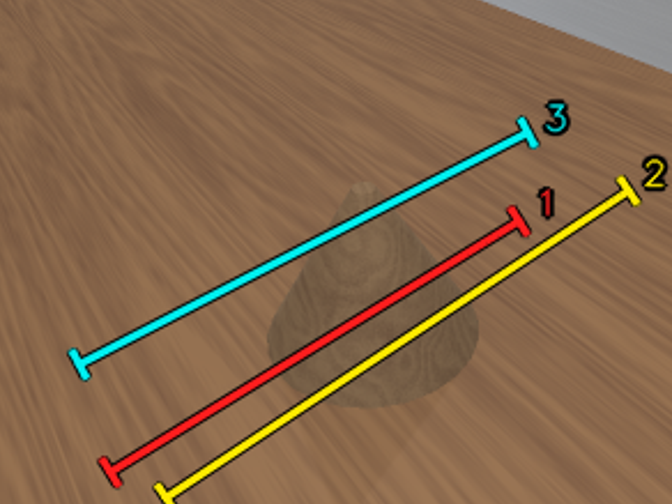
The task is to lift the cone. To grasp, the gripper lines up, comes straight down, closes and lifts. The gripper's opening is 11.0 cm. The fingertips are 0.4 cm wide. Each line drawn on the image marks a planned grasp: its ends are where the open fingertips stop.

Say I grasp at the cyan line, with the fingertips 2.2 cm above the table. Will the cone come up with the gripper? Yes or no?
No
